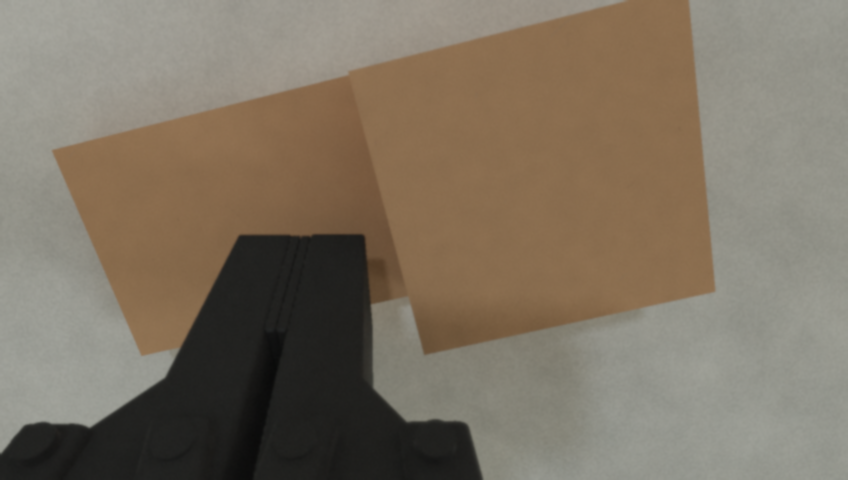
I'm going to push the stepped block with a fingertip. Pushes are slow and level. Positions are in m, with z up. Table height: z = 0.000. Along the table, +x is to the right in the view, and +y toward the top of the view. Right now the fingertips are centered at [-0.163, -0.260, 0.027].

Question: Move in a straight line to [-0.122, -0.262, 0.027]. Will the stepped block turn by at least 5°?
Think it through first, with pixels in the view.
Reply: The push goes from [310, 285] to [532, 296].
In the view, it goes mostly right.
The center of mass is at [434, 182]. Projected to the push's height, it's at [436, 195].
The push's line passes below the center of mass.
Pushing right, below the center of mass, turns it counterclockwise.
Answer: Yes.
